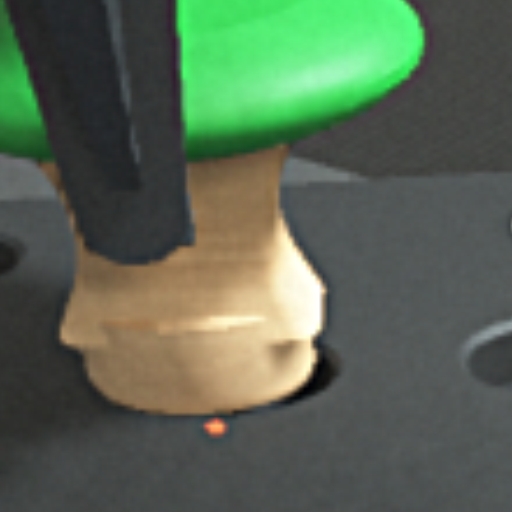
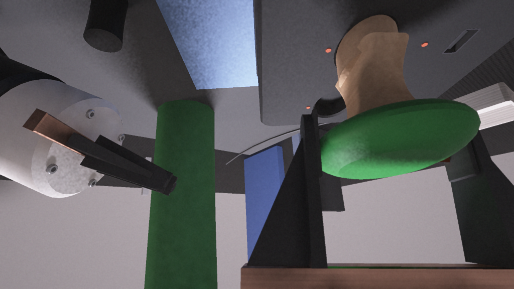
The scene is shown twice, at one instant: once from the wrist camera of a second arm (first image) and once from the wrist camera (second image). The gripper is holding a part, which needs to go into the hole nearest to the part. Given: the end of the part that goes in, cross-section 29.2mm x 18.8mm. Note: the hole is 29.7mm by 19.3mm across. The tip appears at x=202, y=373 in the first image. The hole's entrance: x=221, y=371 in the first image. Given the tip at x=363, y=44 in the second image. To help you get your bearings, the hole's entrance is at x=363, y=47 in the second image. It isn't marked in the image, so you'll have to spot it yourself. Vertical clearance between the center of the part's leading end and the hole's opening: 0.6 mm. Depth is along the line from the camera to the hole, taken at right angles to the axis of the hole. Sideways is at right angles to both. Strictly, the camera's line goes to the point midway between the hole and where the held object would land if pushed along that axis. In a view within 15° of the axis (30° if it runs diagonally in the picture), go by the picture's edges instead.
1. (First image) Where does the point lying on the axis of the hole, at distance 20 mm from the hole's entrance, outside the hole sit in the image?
x=201, y=223

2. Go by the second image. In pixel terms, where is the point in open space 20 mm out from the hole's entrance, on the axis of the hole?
x=374, y=94

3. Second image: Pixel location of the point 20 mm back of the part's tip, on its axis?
x=371, y=92

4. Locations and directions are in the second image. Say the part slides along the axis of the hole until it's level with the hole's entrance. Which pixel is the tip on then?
x=363, y=43

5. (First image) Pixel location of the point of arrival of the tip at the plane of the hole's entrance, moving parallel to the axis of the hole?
x=202, y=377

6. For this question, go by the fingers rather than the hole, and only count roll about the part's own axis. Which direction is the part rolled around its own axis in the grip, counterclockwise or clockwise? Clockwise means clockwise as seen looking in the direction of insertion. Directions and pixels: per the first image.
clockwise

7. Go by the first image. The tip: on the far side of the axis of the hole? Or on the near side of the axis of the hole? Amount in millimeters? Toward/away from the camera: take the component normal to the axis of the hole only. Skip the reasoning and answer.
0.7 mm to the near side

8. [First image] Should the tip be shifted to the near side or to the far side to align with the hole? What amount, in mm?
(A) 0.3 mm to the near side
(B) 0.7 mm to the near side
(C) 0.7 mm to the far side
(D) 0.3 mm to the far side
C

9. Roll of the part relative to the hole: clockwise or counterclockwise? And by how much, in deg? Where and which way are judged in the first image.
2.9 degrees clockwise

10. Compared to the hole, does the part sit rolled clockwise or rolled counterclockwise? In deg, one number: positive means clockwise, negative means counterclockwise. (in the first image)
2.9

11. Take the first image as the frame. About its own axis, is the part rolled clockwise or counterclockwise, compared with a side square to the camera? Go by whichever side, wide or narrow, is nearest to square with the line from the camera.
clockwise

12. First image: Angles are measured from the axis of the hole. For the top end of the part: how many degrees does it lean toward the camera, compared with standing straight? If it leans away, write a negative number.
+2.9°

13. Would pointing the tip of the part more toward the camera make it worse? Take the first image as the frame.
No

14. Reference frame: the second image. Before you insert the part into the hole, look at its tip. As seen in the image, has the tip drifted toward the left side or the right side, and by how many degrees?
The right side, 2.6 degrees

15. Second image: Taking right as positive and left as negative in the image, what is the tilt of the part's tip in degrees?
2.6°
